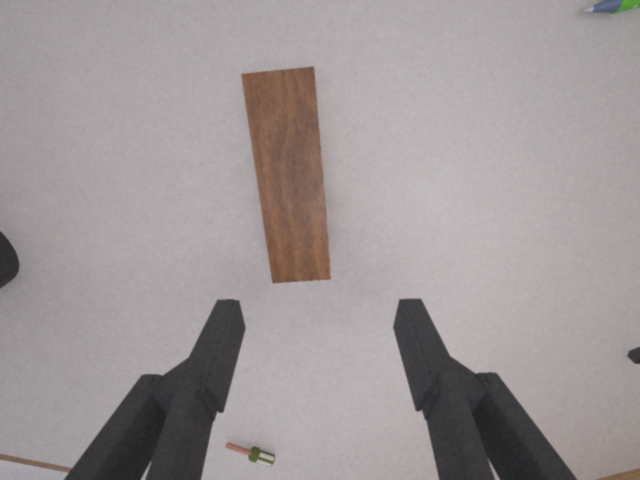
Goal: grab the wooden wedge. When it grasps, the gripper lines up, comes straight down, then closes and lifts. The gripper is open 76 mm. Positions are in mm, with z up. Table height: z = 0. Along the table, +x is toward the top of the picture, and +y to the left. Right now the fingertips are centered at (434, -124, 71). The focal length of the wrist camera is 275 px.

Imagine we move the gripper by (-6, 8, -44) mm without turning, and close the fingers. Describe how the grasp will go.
It's held firmly, and lifts cleanly.

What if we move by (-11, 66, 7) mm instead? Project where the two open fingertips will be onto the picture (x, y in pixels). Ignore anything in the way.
(110, 340) and (263, 339)

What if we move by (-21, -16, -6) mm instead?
(280, 331) and (416, 330)

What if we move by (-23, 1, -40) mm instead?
(259, 290) and (374, 290)

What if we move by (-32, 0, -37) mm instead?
(262, 303) and (375, 303)
